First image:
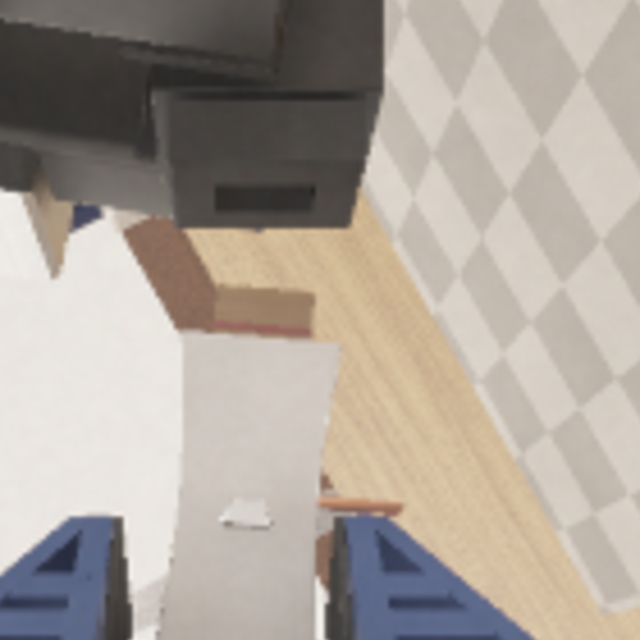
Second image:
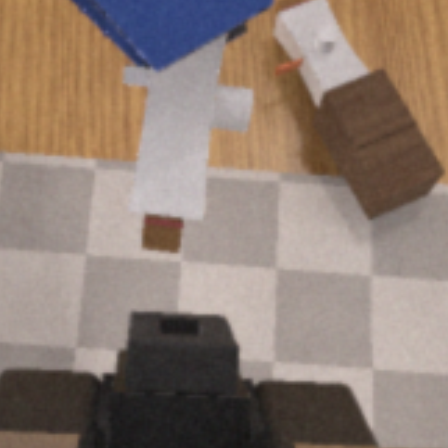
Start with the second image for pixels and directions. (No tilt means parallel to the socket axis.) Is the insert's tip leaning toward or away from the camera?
It's leaning away from the camera.

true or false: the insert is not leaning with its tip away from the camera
false

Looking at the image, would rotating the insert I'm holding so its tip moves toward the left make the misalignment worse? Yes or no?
Yes

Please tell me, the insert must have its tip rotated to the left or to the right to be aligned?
To the right.

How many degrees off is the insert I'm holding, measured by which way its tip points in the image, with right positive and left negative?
-4°

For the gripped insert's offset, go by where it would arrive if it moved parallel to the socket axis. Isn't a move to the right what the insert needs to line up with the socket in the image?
Yes
